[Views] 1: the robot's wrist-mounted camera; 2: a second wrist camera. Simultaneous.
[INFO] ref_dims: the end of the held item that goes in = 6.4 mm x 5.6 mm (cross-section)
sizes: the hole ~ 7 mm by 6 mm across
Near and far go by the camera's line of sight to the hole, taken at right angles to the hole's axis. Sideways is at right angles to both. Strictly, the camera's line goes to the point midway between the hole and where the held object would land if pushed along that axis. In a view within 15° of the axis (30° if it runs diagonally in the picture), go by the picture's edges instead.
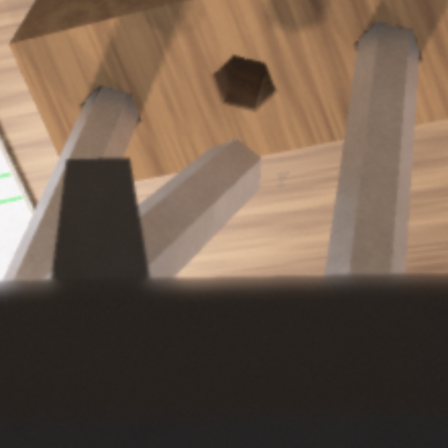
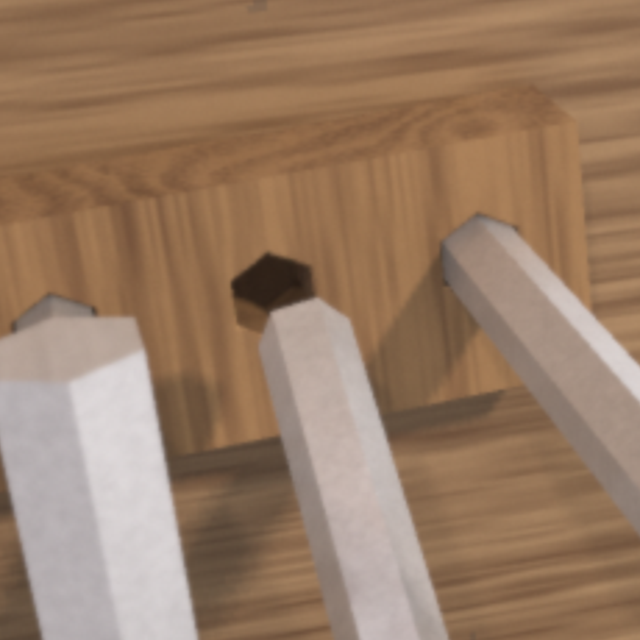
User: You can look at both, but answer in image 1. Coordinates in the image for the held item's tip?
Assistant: [234, 168]
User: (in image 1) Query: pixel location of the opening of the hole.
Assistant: [244, 83]
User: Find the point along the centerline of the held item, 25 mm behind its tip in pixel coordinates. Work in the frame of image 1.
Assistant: [166, 229]
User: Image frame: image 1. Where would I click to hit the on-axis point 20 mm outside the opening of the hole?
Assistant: [215, 187]
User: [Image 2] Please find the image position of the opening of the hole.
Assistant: [274, 297]
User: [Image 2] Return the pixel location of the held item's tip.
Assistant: [302, 329]
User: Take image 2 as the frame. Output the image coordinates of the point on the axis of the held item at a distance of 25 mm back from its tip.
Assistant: [383, 614]
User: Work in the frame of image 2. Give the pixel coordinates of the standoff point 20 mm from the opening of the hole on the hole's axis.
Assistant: [327, 402]
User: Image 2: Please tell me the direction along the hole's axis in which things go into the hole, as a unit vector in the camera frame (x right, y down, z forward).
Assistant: [-0.24, -0.39, 0.89]
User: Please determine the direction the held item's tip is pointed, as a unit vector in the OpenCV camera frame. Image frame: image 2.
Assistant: [-0.23, -0.70, 0.68]
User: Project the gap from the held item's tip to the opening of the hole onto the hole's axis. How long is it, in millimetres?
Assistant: 13.0 mm
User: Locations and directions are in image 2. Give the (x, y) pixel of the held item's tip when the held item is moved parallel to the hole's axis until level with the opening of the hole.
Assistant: [269, 266]
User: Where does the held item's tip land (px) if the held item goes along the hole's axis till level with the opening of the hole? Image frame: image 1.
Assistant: [251, 102]
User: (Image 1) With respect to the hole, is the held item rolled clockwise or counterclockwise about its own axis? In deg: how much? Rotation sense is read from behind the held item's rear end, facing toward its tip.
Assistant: clockwise, 21°
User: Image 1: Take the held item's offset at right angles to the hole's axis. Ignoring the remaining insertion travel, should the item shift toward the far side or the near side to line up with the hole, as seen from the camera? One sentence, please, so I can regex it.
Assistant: It should shift toward the near side.
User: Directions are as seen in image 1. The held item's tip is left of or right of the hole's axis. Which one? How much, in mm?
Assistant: right, 1.3 mm
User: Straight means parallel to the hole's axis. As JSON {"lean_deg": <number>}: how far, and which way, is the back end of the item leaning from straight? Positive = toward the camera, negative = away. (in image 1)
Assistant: {"lean_deg": 19}
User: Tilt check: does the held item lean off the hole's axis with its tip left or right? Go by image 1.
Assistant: right
